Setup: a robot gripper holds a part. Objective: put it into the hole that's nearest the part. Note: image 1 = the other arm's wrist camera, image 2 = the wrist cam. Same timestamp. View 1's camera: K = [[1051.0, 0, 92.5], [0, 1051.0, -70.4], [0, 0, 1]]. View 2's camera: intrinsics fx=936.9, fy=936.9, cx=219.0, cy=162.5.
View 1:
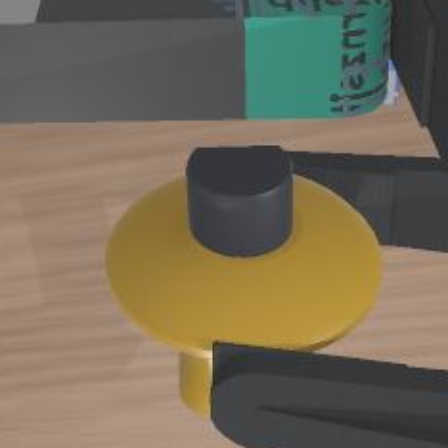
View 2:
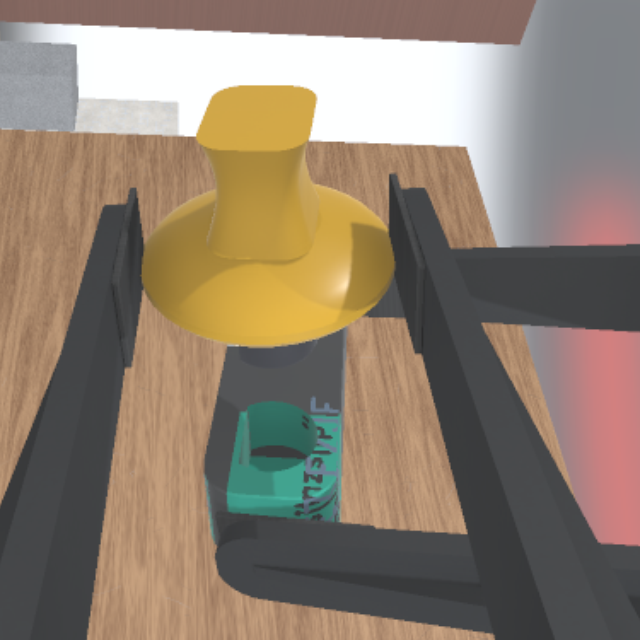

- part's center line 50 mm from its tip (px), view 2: (258,123)
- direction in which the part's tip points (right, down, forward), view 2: [0.08, 0.87, 0.49]
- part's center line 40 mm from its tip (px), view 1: (243,329)
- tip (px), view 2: (271,338)
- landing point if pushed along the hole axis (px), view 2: (276,407)
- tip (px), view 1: (239,163)
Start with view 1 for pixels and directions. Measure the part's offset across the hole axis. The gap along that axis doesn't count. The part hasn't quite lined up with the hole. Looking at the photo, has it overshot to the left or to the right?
It has overshot to the left.
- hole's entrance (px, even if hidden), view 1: (284,71)
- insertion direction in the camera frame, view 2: [0.08, 0.87, 0.49]
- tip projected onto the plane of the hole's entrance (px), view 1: (236,74)
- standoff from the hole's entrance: 19 mm
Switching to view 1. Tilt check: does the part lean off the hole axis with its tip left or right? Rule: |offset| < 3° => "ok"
ok
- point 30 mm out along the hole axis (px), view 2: (262,322)
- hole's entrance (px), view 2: (270,435)
